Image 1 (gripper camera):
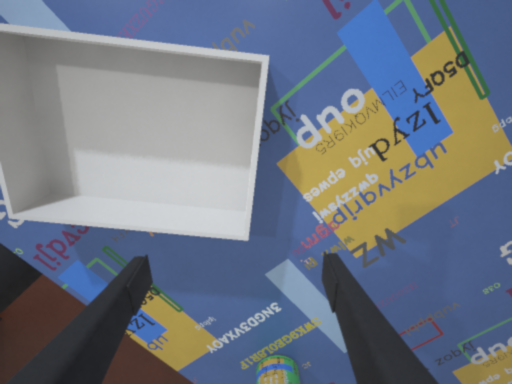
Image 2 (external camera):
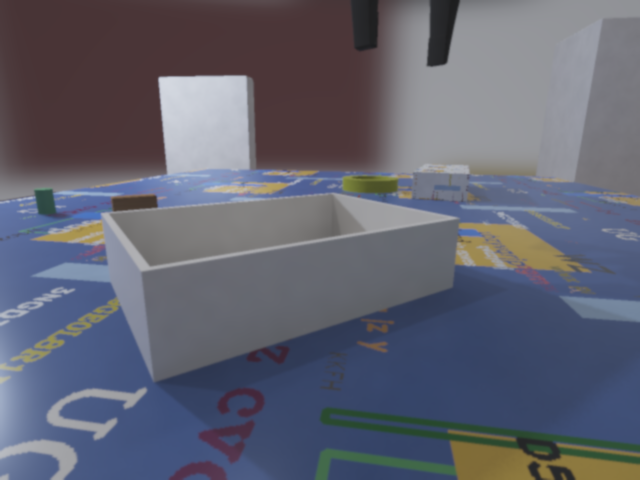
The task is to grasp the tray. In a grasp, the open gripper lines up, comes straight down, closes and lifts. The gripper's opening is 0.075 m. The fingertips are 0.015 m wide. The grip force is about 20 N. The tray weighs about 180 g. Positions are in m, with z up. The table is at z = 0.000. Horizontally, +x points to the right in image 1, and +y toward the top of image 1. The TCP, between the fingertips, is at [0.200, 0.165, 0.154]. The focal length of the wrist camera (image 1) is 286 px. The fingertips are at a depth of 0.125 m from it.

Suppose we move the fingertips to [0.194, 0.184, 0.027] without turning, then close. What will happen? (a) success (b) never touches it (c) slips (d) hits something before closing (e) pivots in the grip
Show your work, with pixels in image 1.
Open fingertips: [192, 152] and [284, 151]
Their height above the table: 0.027 m
Way in: clear.
The fingers overlap it by 0.022 m from their tips.
Width at the pads: 0.005 m
Once gripped, the pads press on it head-on.
Weight: about 180 g
Center of mass: [141, 136], 0.096 m horizontally from the middle of where it's gripped
The pads can hold that.
Answer: a

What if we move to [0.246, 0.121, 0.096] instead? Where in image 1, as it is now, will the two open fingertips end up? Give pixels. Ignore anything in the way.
[255, 268] and [365, 266]
